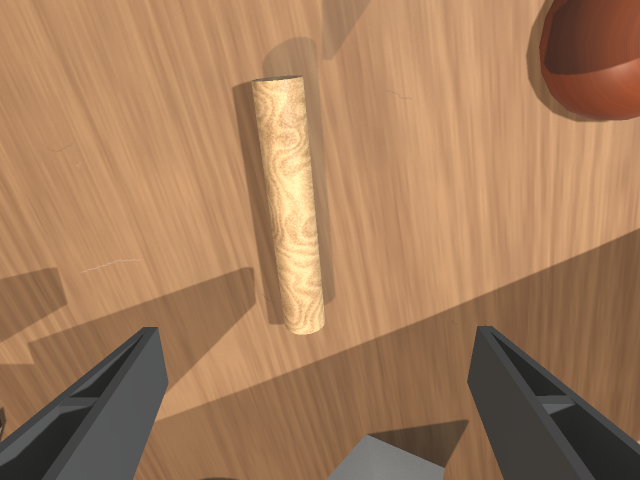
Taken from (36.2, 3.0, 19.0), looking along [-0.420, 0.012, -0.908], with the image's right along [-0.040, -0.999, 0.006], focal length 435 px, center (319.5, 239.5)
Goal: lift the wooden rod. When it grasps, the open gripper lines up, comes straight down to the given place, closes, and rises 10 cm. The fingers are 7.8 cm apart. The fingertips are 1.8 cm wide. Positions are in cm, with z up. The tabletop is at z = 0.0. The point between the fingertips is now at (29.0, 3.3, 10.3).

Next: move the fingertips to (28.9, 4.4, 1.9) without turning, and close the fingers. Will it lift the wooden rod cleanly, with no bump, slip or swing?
No.

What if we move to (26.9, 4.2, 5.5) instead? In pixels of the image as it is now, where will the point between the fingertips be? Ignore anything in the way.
(298, 316)

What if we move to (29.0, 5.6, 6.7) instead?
(247, 285)
